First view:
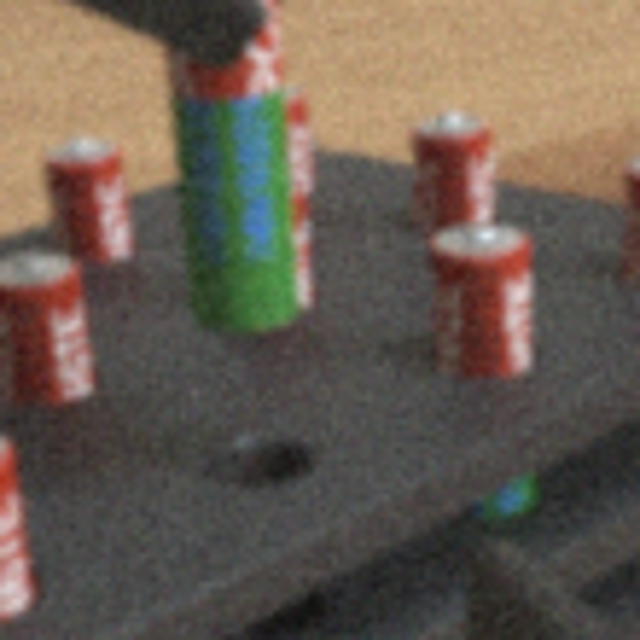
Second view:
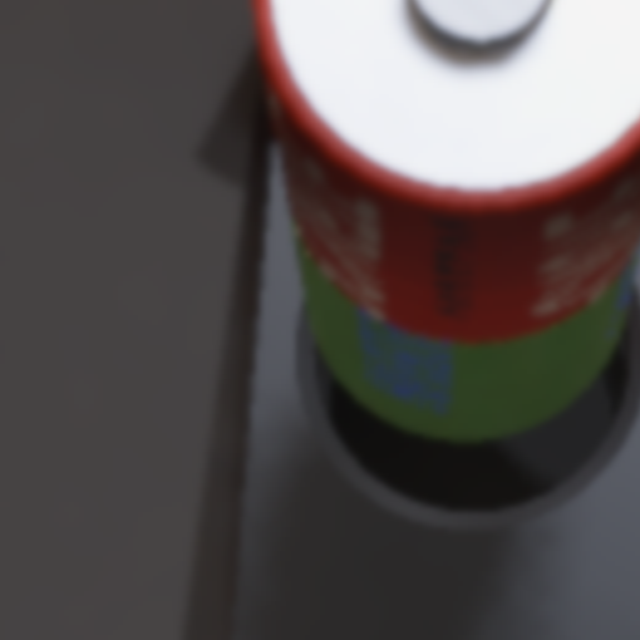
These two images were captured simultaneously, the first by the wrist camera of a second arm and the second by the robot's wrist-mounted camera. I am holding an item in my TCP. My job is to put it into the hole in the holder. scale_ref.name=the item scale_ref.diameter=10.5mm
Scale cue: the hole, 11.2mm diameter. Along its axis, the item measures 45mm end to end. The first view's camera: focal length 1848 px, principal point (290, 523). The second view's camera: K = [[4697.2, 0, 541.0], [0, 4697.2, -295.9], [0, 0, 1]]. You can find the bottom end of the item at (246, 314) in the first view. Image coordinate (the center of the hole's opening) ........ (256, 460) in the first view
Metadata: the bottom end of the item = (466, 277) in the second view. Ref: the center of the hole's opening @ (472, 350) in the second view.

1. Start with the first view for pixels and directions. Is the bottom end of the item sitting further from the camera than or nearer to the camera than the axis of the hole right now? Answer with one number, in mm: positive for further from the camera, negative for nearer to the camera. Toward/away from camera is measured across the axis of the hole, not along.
0.2
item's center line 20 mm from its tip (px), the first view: (227, 108)
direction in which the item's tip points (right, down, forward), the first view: [0.07, 0.89, 0.45]
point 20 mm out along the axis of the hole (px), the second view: (473, 260)
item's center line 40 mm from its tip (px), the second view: (478, 18)
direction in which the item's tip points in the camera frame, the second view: [-0.02, 0.27, 0.96]
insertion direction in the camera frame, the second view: [-0.02, 0.27, 0.96]
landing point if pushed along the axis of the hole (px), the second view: (466, 345)
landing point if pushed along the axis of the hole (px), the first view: (258, 459)
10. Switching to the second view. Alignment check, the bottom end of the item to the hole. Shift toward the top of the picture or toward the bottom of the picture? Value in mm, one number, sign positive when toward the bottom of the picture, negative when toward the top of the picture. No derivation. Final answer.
0.2
